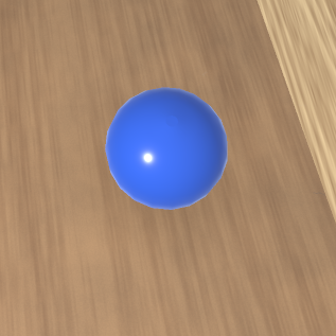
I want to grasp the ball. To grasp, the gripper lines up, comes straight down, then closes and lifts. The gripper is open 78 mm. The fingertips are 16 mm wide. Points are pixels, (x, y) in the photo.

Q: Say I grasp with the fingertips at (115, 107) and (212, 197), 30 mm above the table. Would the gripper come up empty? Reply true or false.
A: false
